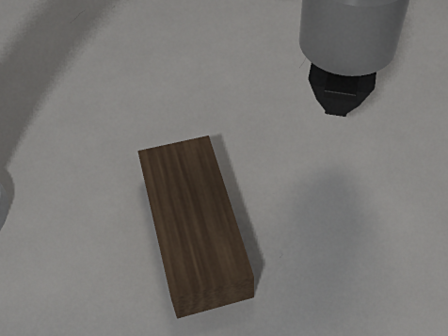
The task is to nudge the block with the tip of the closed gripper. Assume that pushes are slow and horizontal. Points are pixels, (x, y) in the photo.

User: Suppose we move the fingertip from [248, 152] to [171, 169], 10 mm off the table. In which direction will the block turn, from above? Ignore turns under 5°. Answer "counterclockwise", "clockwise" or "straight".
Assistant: counterclockwise
